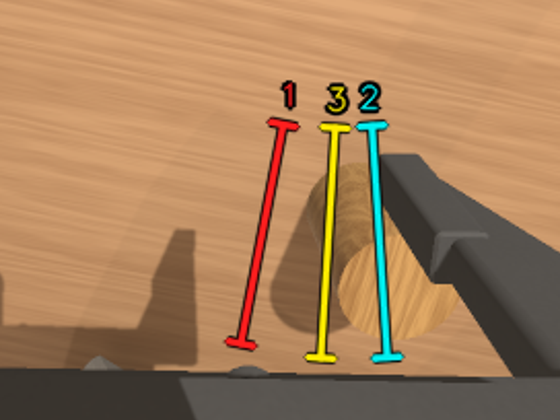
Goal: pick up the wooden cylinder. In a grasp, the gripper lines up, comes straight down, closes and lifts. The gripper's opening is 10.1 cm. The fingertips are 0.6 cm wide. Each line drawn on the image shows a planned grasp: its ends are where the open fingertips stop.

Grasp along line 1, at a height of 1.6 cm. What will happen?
The fingers miss it, and close on air.
